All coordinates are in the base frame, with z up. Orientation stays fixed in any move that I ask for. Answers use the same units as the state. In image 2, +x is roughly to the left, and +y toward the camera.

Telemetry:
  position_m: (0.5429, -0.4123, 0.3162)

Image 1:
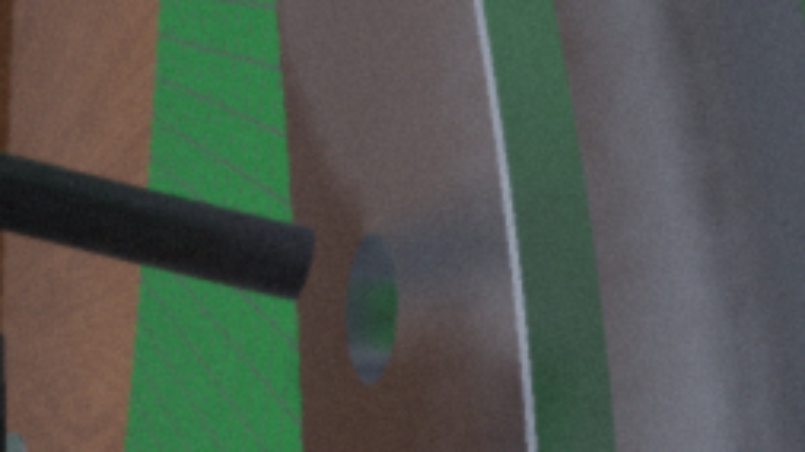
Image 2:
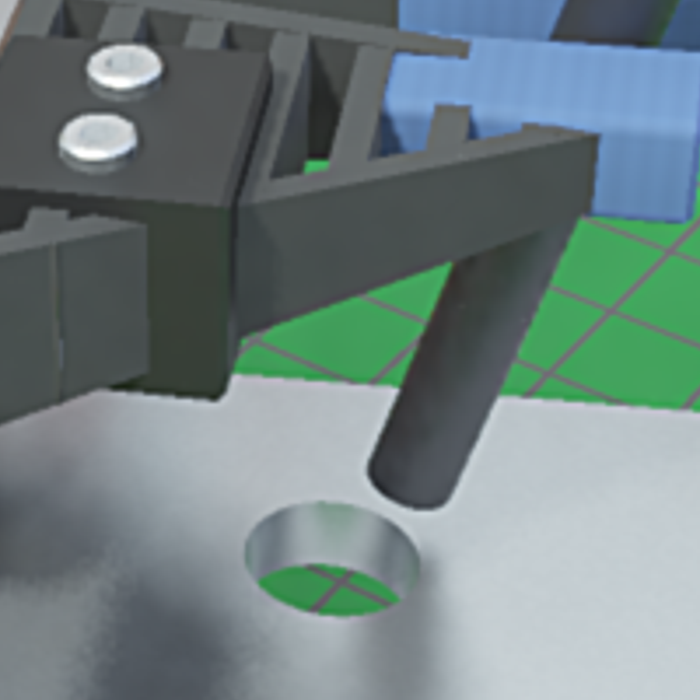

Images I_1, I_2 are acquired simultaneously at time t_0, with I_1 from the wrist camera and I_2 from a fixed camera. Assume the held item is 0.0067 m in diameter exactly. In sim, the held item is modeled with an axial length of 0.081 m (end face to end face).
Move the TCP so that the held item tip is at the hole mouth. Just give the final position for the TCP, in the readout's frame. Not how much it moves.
(0.5483, -0.4084, 0.3116)

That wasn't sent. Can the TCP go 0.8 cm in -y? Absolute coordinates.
(0.5429, -0.4203, 0.3162)
